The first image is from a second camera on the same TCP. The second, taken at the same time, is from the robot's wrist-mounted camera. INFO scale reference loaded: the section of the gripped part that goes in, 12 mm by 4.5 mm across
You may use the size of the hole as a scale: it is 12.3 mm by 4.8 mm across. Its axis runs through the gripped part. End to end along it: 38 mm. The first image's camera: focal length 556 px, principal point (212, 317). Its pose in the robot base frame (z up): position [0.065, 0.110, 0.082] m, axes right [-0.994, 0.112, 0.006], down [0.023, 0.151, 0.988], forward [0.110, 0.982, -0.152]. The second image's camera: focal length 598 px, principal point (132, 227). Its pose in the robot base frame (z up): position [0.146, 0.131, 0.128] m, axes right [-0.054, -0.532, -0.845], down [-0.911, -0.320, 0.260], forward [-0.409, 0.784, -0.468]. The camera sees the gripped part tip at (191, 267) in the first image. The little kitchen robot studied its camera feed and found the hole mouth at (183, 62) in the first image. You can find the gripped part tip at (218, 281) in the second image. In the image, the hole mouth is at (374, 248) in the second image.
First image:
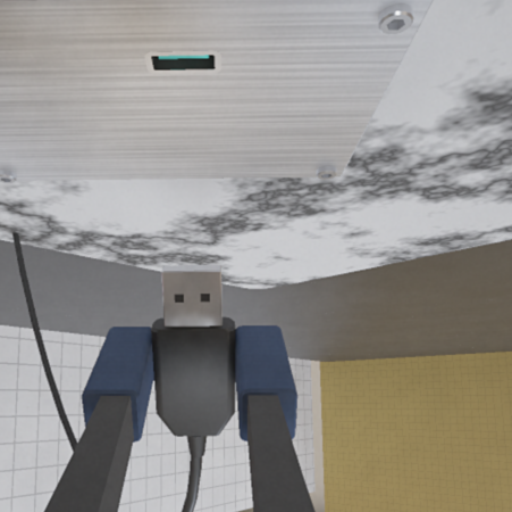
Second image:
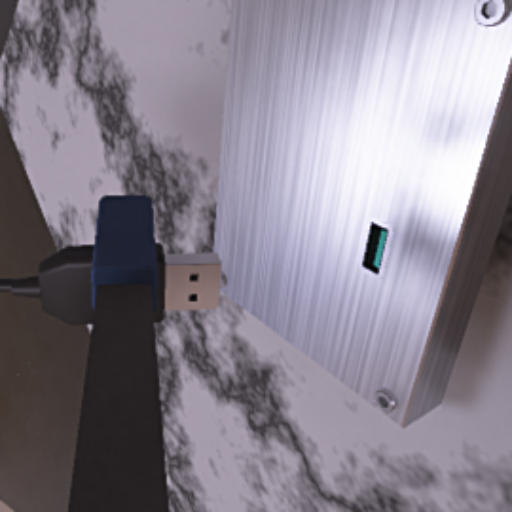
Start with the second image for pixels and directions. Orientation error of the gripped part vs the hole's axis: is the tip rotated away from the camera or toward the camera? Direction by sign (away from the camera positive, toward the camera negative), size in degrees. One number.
-22

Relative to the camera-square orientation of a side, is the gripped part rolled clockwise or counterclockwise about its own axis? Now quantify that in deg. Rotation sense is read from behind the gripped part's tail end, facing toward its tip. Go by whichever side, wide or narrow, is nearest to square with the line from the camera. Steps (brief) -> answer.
Across its tip, its midline runs from (216, 303) to (220, 257)
Square to the camera, that would run from (219, 308) to (217, 253)
So it's rolled about 35° clockwise
Final answer: 35° clockwise

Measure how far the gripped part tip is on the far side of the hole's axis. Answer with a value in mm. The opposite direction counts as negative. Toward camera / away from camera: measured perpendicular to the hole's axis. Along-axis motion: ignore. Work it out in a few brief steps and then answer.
The second image: tip at (218, 281), hole at (374, 248)
The first image: tip at (191, 267), hole at (183, 62)
Let g be the gap along the axis, d the offset away from the second image's camera, and s the offset downward in the second image
s ≈ -6.3 mm
In the second image it looks 31.7 mm out along the axis: 0.67 g + 0.74 d + 0.02 s = 31.7
In the first image it looks 1.7 mm across the axis (right is positive): 0.74 d + 0.68 s = 1.7
Solving: g = 38.6 mm, d = 8.1 mm
Final answer: 8.1

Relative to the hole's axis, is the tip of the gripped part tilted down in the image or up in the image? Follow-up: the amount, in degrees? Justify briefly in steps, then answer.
Tip at (218, 281)
30 mm back along its center line: (79, 285)
If it were straight, that would be at (97, 327)
The difference has a component of 49.5 px up in the image
At about 4.9 px/mm, that's 49.5 / 4.9 = 10.1 mm
Its tail end leans asin(10.1 / 30) = 20° that way, so its tip points down in the image
Final answer: 20° down
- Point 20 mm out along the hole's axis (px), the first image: (183, 159)
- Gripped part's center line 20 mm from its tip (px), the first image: (194, 357)
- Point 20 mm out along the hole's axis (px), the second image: (314, 273)
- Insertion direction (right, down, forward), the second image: [0.84, -0.26, 0.47]
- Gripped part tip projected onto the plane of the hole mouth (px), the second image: (339, 234)
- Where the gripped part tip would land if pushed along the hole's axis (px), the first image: (191, 91)

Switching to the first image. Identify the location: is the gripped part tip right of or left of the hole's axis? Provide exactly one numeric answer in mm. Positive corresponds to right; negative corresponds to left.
1.7
